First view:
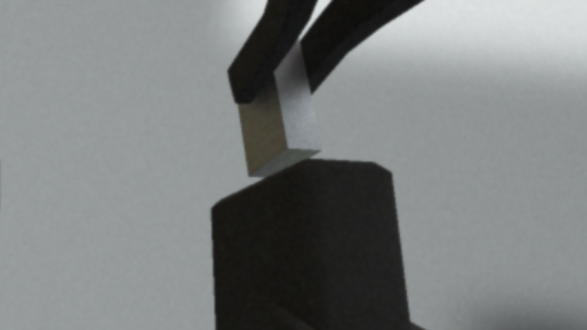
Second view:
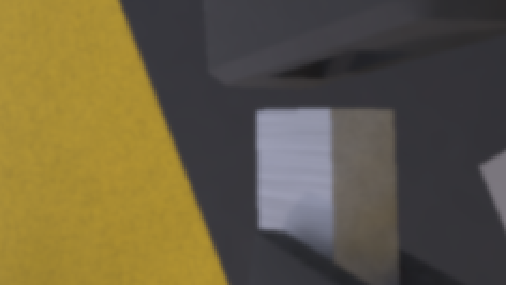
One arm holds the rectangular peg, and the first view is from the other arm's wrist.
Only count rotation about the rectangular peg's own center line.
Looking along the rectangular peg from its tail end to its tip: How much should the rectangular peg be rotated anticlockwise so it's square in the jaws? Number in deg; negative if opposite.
0
